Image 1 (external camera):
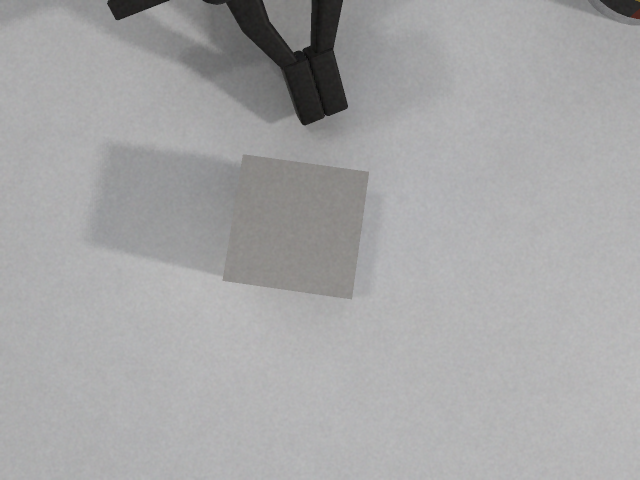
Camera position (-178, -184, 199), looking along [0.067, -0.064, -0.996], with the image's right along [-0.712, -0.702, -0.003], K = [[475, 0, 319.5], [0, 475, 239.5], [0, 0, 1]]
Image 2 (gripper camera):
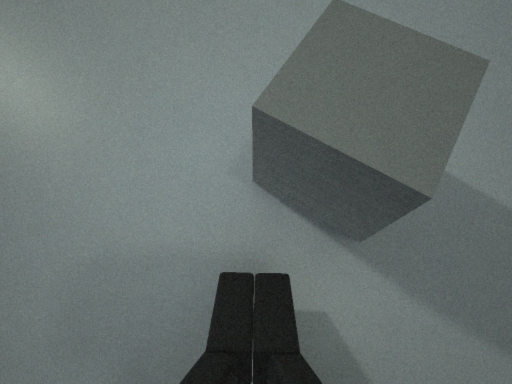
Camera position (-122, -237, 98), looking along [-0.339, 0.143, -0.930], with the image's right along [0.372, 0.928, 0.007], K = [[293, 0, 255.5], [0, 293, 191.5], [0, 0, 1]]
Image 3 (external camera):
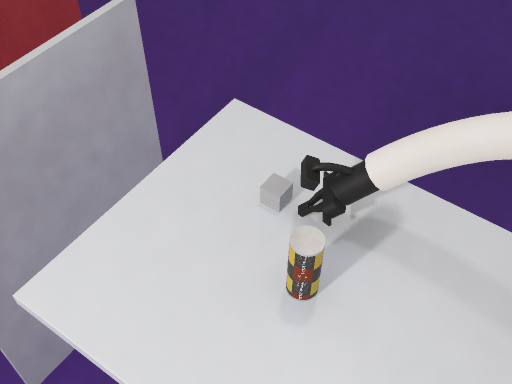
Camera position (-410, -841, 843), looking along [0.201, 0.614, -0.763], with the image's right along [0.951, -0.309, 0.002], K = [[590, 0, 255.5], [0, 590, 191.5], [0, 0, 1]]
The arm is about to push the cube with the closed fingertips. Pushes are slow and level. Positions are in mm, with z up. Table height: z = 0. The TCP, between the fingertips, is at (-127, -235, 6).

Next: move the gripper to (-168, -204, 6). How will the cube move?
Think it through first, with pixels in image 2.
The push goes from (254, 288) to (292, 145).
In image 2, it goes mostly up.
The center of mass is at (348, 132). Projected to the push's height, it's at (335, 156).
The push's line passes left of the center of mass.
Pushing up, left of the center of mass, turns it clockwise.
Answer: It slides, and turns clockwise by about 25° (seen from above).
